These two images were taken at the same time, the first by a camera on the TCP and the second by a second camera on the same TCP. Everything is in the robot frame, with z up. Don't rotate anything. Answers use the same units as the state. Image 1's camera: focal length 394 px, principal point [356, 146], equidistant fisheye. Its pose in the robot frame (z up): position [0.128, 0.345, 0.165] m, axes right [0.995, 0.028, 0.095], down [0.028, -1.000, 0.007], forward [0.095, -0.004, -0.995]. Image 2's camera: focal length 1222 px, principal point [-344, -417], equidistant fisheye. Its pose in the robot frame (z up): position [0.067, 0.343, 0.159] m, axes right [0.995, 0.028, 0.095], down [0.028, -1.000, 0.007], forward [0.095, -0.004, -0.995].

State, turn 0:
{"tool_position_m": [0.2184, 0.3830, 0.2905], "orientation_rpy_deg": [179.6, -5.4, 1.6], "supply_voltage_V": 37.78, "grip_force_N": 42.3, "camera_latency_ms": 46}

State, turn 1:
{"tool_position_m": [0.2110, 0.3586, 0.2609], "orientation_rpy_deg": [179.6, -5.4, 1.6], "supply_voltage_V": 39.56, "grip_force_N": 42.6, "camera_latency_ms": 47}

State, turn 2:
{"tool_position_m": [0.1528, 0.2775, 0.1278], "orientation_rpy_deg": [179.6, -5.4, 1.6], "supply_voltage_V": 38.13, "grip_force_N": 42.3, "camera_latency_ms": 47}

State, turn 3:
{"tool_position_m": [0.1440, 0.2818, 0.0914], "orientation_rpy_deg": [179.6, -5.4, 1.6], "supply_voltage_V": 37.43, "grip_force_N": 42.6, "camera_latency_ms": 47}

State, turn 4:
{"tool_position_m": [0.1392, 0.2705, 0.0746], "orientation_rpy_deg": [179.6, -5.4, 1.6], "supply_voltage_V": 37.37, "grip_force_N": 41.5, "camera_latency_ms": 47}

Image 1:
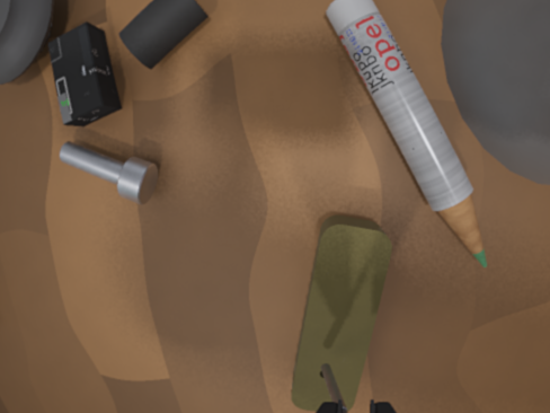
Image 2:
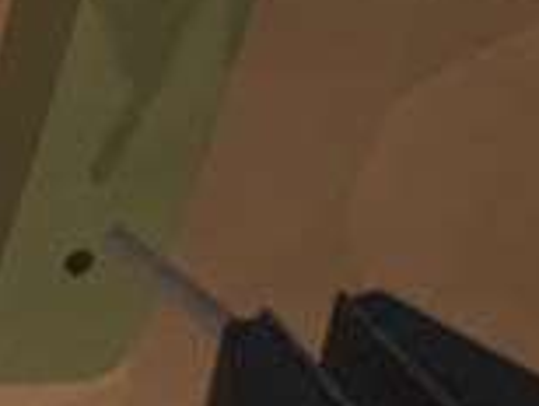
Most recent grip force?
41.5 N
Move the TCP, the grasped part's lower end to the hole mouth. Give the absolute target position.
[0.1394, 0.2627, 0.0672]
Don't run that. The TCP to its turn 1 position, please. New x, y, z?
[0.2110, 0.3586, 0.2609]
